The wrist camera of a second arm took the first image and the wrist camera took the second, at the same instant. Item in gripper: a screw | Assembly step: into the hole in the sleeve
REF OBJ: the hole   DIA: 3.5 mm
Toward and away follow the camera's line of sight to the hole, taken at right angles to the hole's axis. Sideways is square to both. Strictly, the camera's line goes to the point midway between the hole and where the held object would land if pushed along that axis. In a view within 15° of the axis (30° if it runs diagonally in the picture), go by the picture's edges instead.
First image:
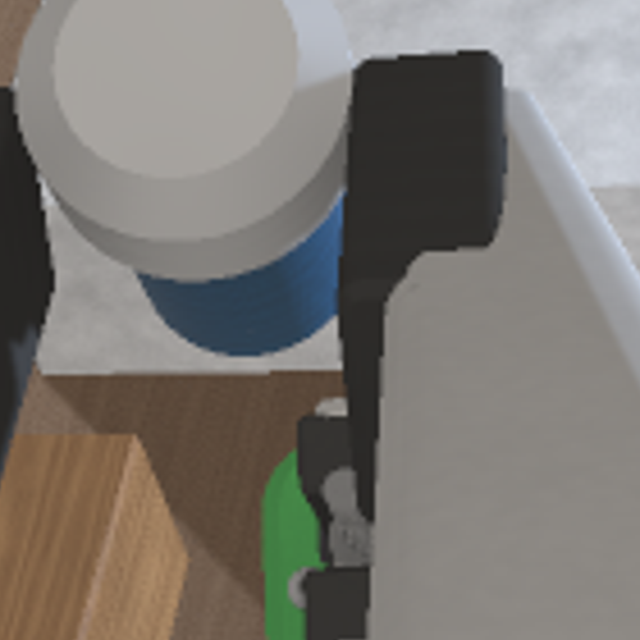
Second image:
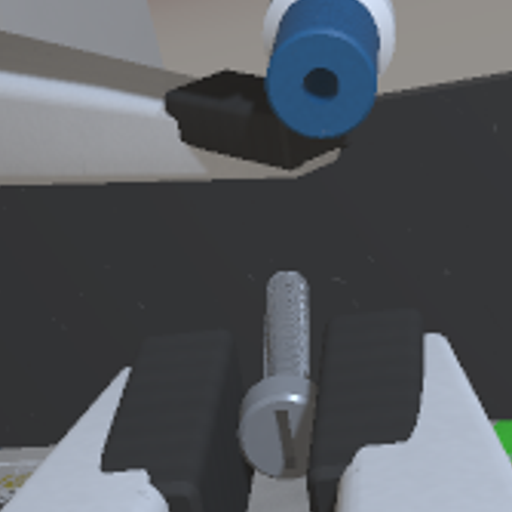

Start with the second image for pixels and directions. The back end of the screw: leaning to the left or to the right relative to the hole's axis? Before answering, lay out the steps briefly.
Tip at (287, 289)
20 mm back along its center line: (286, 416)
If it were straight, that would be at (266, 418)
The difference has a component of 18.6 px to the right
At about 16.49 px/mm, that's 18.6 / 16.49 = 1.1 mm
Its back end leans asin(1.1 / 20) = 3° that way, so its tip points to the left
Final answer: Right
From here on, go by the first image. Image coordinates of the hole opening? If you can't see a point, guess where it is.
(249, 253)
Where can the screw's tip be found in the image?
(344, 489)
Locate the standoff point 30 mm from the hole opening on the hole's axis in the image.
(311, 413)
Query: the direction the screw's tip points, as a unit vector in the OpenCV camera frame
[-0.10, -0.21, -0.97]
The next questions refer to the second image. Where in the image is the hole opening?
(320, 86)
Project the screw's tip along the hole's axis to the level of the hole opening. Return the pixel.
(320, 83)
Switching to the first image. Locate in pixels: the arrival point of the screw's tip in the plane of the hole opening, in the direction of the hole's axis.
(254, 253)
